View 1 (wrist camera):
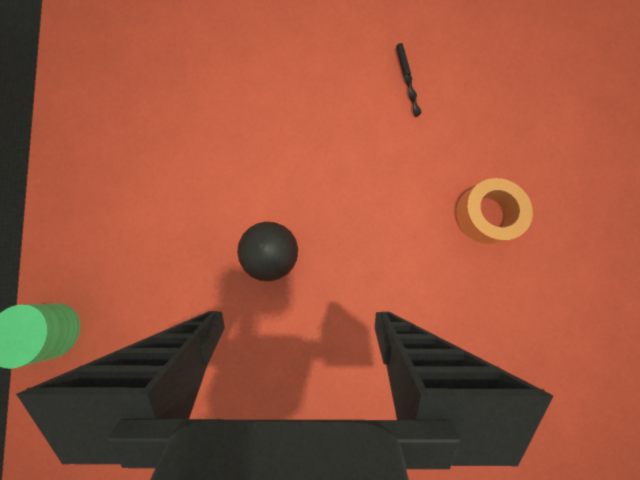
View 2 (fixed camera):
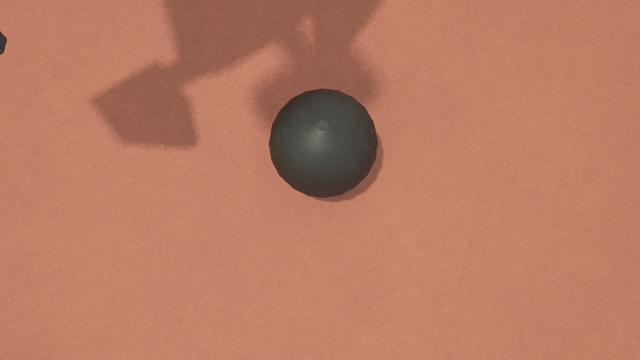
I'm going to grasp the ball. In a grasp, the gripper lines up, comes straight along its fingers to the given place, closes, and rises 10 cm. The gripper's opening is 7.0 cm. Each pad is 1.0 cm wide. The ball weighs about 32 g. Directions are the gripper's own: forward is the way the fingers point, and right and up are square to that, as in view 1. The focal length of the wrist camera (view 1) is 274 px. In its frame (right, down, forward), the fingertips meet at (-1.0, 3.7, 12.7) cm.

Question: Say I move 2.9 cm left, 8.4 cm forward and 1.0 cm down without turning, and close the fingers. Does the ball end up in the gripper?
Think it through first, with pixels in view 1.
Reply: Open fingertips: (223, 255) and (315, 255)
Their height above the table: 2.8 cm
Way in: clear.
The fingers overlap it by 1.7 cm from their tips.
Width at the pads: 4.3 cm
Once gripped, the pads press on it about 15° from head-on.
Weight: about 32 g
Center of mass: (268, 251)
The pads can hold that.
Answer: Yes.
